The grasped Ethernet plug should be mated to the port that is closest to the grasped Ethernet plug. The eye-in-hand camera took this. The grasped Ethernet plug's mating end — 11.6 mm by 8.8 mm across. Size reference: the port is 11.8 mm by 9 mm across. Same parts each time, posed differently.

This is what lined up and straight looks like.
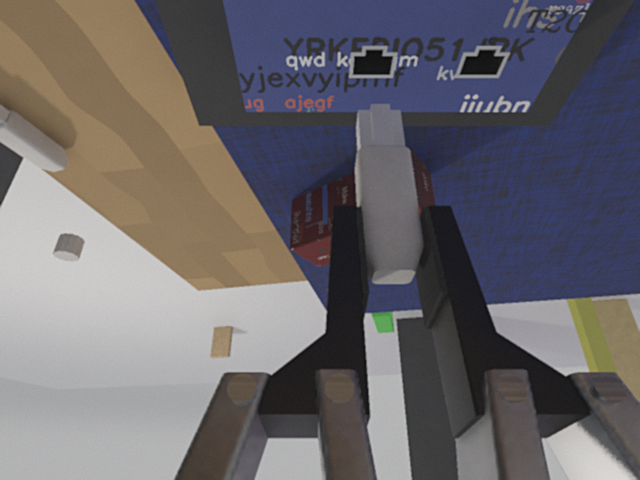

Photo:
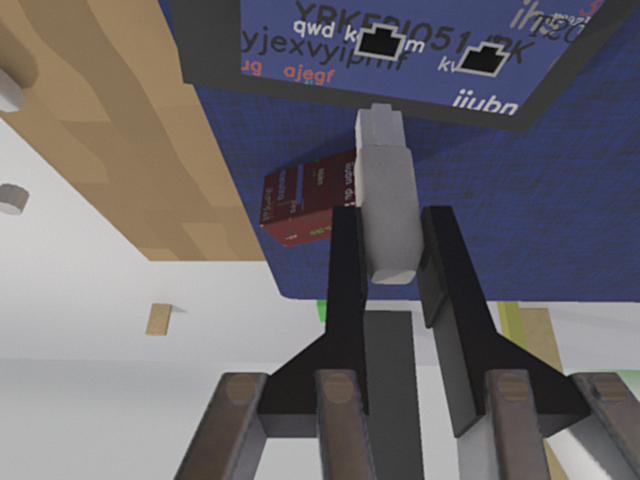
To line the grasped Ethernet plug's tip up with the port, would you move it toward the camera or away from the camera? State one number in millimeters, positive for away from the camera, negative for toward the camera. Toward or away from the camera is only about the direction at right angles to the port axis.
-2.6
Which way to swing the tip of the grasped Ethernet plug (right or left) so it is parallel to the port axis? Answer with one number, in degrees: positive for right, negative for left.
2
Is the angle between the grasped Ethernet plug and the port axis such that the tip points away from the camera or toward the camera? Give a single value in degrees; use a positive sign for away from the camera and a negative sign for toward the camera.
1
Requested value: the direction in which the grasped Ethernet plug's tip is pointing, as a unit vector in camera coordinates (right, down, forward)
[0.00, -0.87, 0.49]

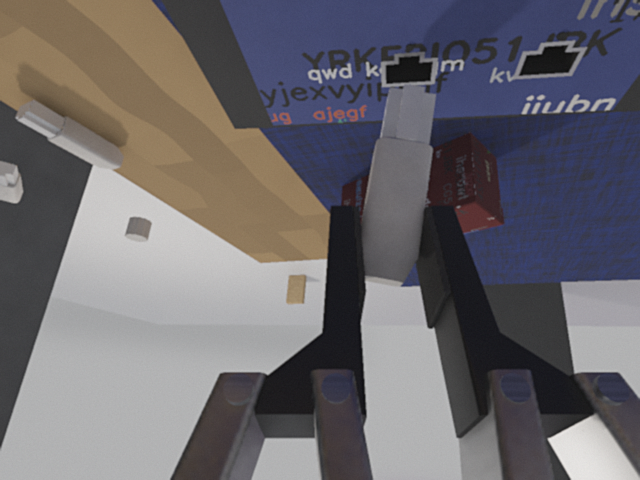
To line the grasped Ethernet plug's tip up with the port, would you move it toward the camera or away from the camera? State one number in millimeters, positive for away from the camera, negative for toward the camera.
-1.6
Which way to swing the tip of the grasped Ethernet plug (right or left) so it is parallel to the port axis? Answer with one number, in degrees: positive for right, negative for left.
-8
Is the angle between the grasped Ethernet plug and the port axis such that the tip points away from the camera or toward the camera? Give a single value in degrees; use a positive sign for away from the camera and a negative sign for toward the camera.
-6
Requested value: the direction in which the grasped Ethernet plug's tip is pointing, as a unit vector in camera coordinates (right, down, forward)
[0.19, -0.95, 0.24]

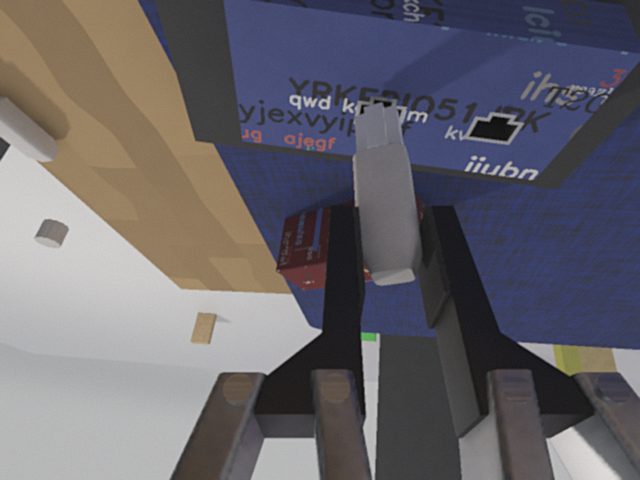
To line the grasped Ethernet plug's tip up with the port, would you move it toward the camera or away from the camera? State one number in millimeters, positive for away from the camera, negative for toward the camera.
3.0
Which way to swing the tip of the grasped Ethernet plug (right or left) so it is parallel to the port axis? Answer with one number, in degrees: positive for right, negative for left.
6
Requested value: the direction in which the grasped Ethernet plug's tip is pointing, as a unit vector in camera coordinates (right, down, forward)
[0.00, -0.87, 0.49]

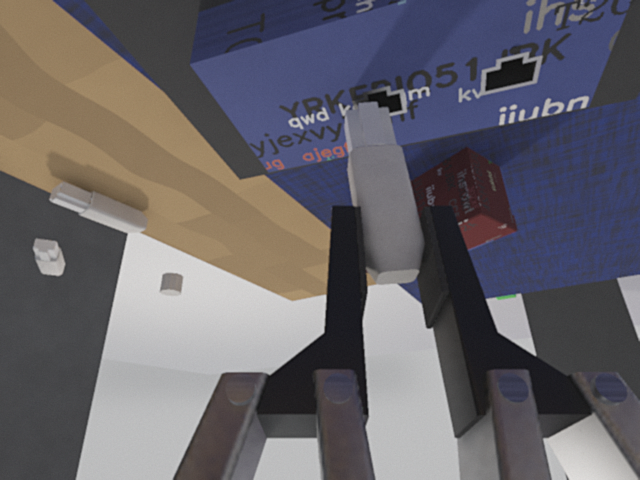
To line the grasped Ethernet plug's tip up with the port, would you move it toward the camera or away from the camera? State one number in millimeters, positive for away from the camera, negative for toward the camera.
-0.5
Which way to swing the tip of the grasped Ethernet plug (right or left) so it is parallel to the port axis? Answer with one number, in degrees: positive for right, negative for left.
4
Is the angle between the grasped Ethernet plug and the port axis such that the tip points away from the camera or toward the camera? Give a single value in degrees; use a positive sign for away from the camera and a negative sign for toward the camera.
2
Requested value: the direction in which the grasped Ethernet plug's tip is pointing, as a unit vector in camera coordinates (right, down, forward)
[-0.09, -0.88, 0.47]

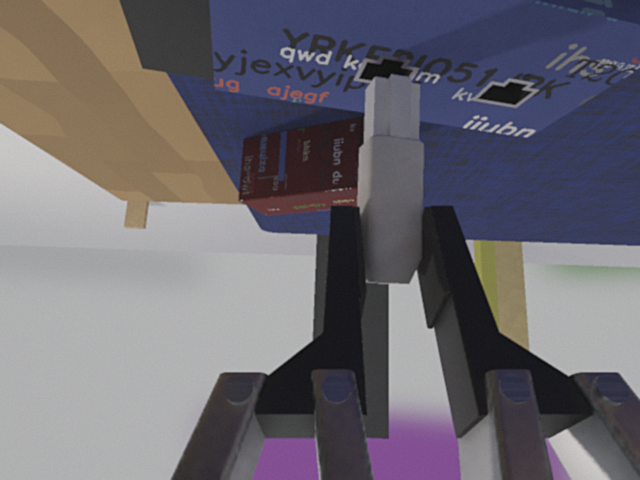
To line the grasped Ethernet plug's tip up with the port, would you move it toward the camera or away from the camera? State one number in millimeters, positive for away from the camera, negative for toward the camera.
-0.3
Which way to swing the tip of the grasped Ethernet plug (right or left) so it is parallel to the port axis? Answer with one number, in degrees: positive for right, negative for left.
-1
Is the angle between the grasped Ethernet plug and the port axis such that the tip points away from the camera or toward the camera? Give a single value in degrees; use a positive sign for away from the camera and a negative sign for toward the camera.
-6
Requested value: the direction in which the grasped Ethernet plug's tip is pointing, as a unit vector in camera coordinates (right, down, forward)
[0.05, -0.99, 0.11]

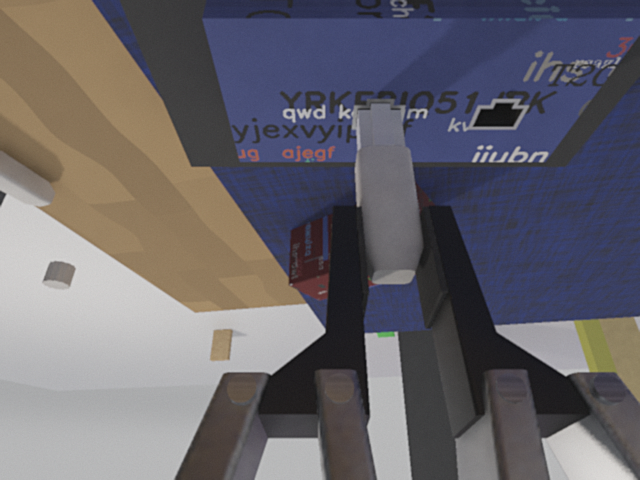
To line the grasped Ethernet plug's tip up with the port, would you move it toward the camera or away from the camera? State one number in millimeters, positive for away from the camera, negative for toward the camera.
0.0
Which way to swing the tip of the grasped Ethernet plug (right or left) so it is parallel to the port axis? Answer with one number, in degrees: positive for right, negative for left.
0
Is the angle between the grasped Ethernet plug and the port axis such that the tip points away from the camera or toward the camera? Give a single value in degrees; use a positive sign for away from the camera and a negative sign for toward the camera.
0
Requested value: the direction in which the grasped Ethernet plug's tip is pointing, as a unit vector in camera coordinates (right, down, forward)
[0.00, -0.87, 0.49]

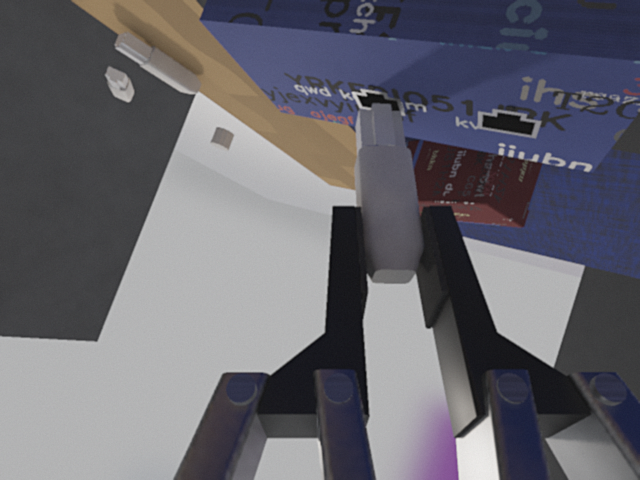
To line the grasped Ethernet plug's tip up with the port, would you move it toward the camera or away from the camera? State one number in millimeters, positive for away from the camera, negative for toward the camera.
-2.2
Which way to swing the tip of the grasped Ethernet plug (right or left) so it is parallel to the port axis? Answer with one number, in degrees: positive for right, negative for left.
18
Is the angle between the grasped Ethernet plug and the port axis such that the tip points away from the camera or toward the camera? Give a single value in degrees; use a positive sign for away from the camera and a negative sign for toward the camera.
26
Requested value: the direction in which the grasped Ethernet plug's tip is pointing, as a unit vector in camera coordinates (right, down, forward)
[0.00, -0.87, 0.49]
